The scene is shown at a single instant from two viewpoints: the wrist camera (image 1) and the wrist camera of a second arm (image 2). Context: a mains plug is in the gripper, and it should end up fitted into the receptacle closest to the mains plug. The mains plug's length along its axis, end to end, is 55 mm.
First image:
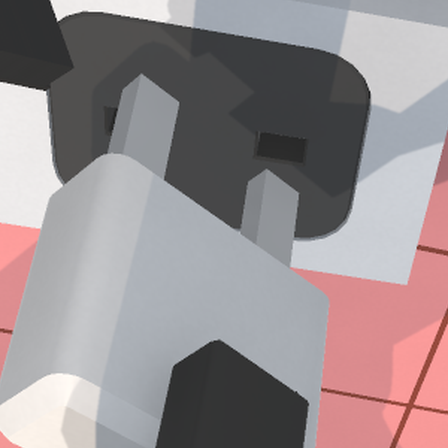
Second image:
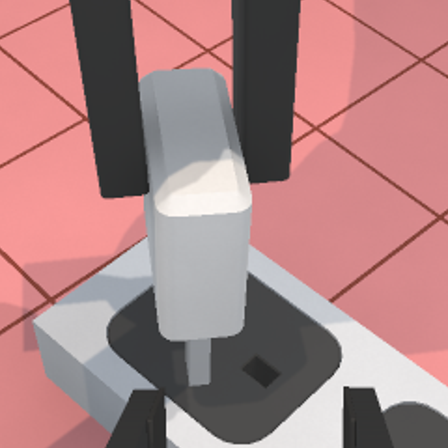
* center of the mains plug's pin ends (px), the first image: (215, 141)
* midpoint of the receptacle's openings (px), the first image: (206, 137)
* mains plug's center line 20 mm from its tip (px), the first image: (195, 251)
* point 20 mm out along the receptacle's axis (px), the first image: (185, 234)
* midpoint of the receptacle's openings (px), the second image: (223, 341)
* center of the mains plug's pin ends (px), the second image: (191, 331)
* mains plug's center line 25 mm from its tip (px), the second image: (191, 249)
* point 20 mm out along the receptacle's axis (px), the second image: (224, 284)
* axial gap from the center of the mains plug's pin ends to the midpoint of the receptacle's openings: 9.0 mm
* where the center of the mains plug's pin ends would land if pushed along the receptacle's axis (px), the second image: (192, 356)
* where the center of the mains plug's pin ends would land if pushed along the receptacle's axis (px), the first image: (224, 98)
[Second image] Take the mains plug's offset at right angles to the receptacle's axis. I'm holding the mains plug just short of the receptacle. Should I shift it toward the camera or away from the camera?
I should shift it away from the camera.
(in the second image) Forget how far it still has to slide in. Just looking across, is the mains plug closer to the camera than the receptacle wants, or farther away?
closer
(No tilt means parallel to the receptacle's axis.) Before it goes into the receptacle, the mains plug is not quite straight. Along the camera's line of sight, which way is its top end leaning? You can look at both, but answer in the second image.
Away from the camera
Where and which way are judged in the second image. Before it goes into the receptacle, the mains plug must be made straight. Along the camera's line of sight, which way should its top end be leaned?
Toward the camera
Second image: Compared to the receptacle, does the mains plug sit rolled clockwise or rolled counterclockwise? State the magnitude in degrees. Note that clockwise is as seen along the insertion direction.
38° clockwise
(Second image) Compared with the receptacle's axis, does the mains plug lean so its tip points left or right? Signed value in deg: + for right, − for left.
-2
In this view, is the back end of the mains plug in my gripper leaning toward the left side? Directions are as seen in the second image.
No
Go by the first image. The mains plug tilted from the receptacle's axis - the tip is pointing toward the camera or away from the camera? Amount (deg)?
3° toward
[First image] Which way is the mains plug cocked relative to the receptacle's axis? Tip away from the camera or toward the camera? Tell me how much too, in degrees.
3° toward
